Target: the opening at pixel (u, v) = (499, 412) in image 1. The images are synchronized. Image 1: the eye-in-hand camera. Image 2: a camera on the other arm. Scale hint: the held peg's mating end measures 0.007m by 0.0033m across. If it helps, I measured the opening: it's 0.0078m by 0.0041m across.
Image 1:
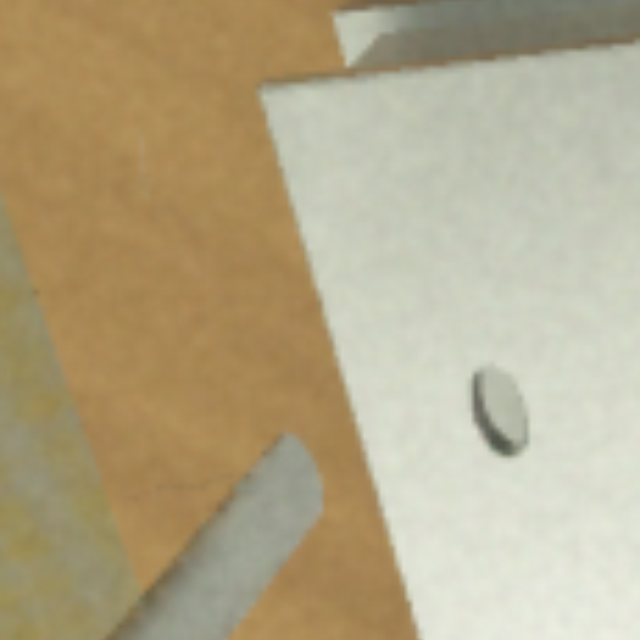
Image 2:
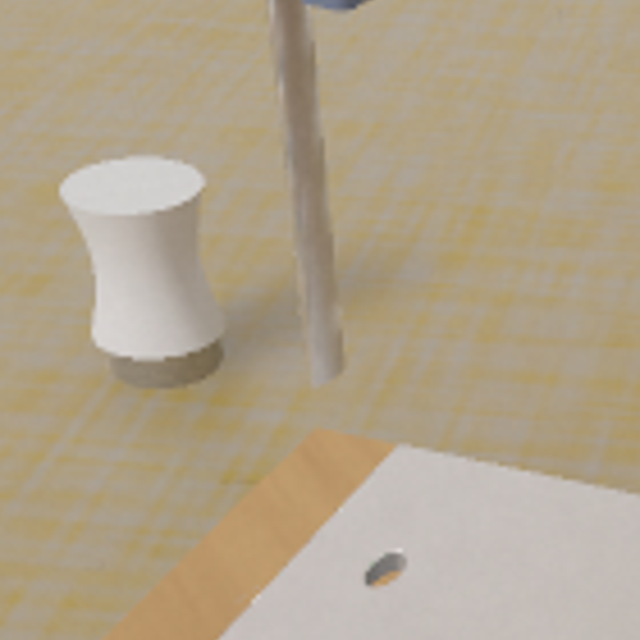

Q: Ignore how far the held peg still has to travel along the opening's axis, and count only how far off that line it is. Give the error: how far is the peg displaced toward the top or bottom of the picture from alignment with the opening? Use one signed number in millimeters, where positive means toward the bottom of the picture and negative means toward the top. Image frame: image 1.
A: -4.6 mm
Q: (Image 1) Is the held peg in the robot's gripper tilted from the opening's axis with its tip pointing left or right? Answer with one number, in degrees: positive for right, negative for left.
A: 0
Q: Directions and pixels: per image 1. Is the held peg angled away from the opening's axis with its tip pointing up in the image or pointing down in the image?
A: down
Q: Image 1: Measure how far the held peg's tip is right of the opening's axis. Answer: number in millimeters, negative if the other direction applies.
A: -8.8
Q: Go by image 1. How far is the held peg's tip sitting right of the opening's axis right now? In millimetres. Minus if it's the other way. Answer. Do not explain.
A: -8.8
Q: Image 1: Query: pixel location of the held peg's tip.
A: [297, 478]
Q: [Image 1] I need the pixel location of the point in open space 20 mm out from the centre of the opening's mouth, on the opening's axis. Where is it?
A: [437, 521]
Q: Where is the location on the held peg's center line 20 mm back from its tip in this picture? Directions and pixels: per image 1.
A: [203, 595]
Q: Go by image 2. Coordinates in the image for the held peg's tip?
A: [326, 372]
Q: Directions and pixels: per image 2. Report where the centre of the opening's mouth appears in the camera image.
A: [385, 569]
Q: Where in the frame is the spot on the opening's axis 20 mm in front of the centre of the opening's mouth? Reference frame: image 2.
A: [369, 428]
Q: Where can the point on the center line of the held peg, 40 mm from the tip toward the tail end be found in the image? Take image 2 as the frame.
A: [290, 23]
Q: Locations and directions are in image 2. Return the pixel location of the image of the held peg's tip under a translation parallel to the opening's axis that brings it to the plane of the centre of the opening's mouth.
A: [347, 531]
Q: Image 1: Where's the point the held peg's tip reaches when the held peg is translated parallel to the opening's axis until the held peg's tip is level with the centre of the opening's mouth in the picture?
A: [381, 357]
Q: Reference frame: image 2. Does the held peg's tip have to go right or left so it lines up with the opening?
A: right
